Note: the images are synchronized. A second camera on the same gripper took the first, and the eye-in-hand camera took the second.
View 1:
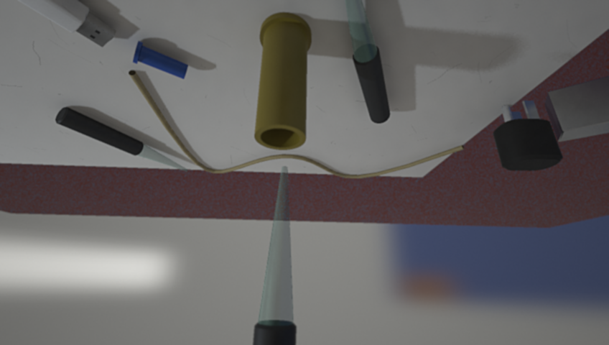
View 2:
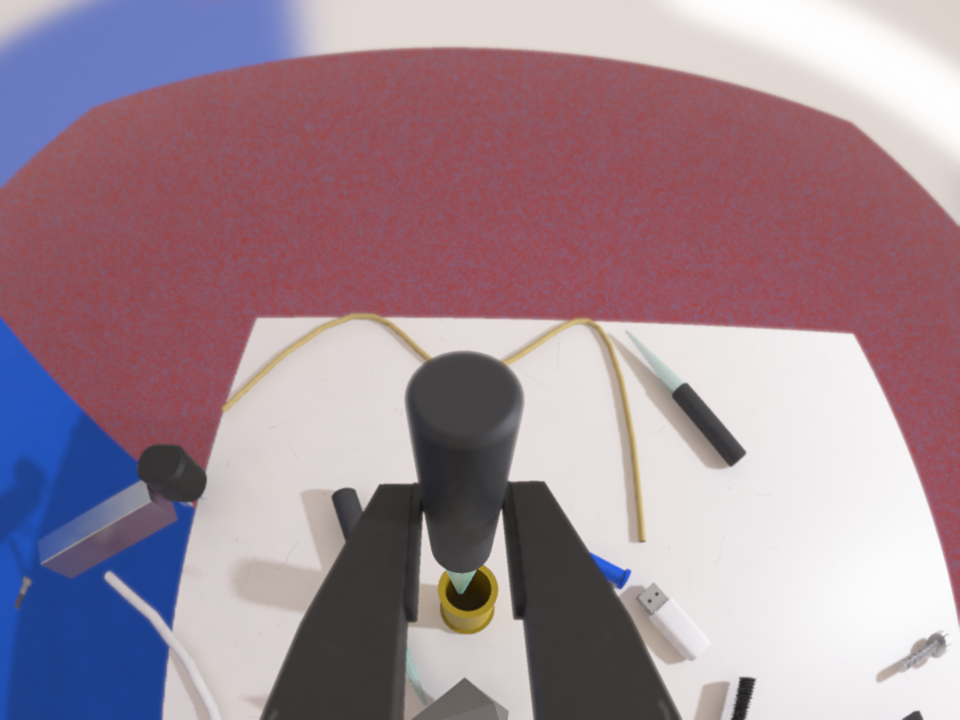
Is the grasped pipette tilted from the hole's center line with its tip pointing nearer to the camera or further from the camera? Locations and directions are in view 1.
nearer
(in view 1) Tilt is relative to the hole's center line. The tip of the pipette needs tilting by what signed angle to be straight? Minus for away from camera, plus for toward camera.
-1.5°
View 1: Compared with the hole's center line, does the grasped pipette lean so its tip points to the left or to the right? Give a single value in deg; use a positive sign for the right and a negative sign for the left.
+0.6
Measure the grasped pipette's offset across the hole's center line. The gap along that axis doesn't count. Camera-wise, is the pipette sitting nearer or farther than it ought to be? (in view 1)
nearer
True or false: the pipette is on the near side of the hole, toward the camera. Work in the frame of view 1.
True
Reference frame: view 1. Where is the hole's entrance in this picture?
(280, 138)
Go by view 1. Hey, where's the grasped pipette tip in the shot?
(284, 167)
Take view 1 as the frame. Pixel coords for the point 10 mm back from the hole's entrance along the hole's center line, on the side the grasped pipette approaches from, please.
(279, 160)
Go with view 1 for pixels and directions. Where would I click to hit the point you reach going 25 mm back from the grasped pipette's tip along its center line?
(281, 230)
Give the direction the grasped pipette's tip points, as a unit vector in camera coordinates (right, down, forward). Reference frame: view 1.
[0.03, -0.94, 0.35]
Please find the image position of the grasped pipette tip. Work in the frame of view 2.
(460, 590)
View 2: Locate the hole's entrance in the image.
(468, 589)
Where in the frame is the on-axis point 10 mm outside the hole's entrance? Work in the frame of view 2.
(468, 584)
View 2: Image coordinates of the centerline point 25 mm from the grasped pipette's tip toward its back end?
(460, 574)
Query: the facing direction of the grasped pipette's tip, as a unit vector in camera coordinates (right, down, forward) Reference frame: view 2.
[-0.04, 0.63, 0.77]
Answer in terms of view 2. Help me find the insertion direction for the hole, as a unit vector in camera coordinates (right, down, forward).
[-0.03, 0.61, 0.79]
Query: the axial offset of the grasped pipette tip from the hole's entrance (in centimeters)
1.44
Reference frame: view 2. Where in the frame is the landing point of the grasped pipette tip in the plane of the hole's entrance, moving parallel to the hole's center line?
(460, 596)
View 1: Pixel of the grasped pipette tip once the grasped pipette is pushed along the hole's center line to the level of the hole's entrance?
(286, 135)
